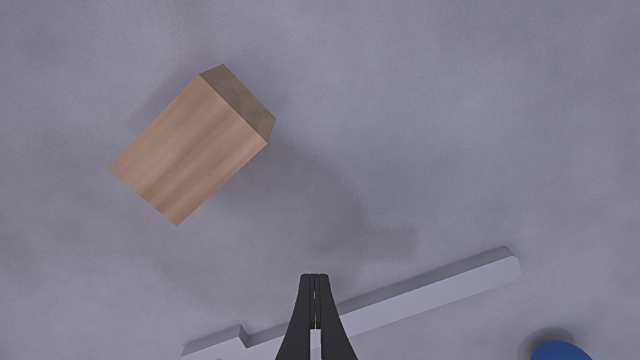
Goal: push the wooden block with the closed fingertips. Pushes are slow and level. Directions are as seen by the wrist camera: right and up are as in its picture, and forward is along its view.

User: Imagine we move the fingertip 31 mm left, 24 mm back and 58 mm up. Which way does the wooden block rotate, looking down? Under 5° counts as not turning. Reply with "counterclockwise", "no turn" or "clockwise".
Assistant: counterclockwise

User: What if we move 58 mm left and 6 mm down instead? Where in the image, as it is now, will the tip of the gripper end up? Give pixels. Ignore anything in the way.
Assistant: [184, 290]

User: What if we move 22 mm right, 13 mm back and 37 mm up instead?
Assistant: [366, 195]
